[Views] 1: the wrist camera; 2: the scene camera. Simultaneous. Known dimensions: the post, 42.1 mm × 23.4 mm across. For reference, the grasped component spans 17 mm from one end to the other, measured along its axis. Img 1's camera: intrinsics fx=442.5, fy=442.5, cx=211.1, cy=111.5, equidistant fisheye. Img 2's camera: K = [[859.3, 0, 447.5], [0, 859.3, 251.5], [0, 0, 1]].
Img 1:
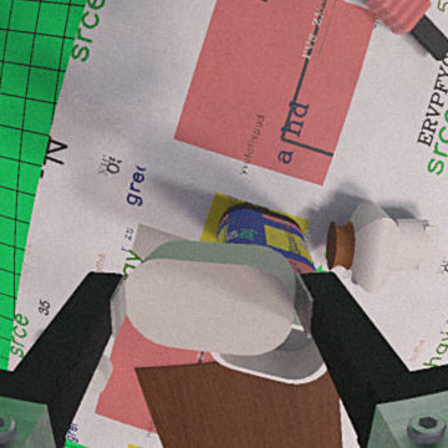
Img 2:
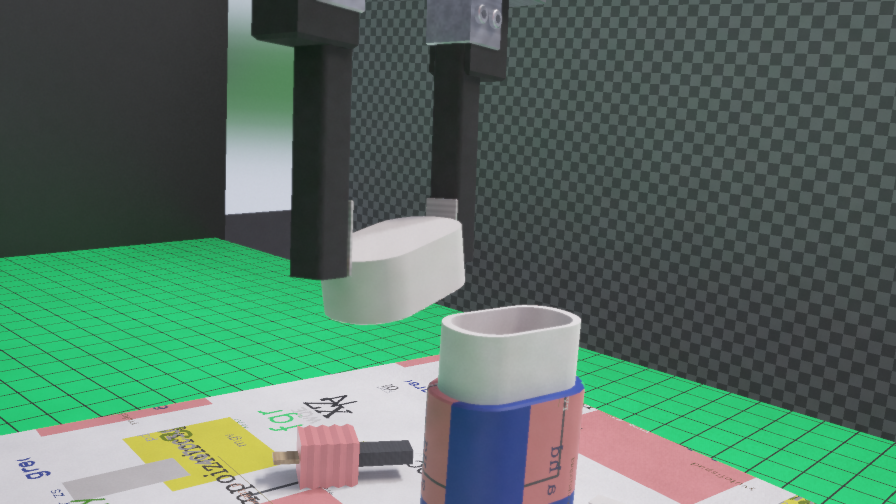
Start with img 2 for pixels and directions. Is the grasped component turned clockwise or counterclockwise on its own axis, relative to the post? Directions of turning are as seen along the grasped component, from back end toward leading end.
Counterclockwise
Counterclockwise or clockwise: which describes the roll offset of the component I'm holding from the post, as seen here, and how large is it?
Counterclockwise, 19°.
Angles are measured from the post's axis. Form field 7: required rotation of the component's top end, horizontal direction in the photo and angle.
Right, 7°
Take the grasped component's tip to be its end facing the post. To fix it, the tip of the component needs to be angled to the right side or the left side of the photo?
It needs to be angled to the left side.
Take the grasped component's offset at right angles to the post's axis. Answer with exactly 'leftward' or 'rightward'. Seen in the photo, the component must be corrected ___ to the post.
rightward
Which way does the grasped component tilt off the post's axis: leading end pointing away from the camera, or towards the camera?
Away
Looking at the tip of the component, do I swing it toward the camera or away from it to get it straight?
Toward
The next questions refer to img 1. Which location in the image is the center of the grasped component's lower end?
(218, 284)
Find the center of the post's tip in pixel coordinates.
(272, 350)
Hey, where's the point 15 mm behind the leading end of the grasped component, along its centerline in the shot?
(206, 306)
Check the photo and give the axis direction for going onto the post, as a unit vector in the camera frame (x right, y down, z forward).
[0.07, -0.08, 0.99]
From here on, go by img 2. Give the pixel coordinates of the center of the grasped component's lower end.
(397, 295)
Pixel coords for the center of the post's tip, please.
(512, 319)
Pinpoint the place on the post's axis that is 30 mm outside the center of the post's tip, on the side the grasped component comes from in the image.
(521, 212)
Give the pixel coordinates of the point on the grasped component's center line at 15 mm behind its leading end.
(392, 243)
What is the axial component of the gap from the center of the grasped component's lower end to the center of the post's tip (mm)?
4.7 mm
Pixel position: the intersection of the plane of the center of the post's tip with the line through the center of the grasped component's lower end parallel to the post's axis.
(396, 312)
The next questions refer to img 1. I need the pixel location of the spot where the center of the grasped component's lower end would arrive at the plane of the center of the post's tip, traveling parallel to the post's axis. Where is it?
(219, 277)
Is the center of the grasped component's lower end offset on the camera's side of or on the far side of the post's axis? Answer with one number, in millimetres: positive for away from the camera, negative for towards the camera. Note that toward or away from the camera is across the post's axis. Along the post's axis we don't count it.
-27.7
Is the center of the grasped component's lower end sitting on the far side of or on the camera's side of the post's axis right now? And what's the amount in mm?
Camera's side, 27.7 mm
